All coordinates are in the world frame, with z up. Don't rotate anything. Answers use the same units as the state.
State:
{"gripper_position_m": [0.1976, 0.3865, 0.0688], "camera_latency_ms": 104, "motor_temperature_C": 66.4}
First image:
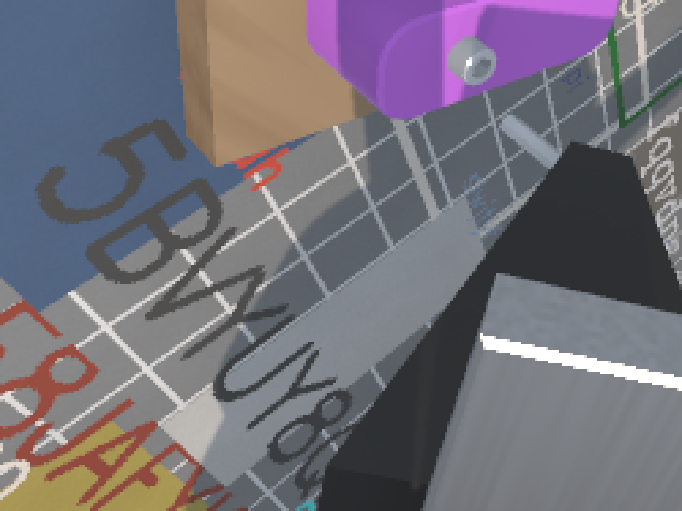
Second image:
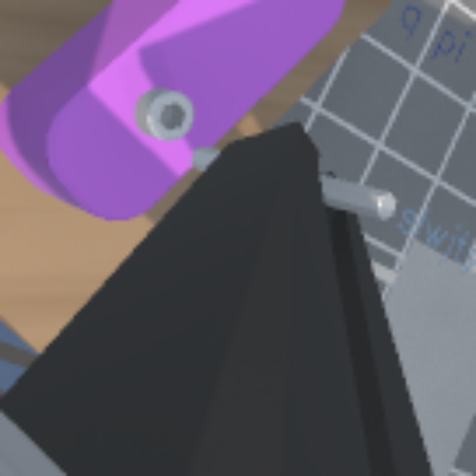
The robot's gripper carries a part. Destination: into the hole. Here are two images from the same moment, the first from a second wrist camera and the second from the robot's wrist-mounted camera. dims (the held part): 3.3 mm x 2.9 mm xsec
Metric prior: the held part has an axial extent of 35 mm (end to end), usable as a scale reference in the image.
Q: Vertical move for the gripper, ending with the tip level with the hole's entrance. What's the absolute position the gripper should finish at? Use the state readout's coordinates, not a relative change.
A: [0.1976, 0.3865, 0.0569]
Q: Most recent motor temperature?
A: 66.4 C
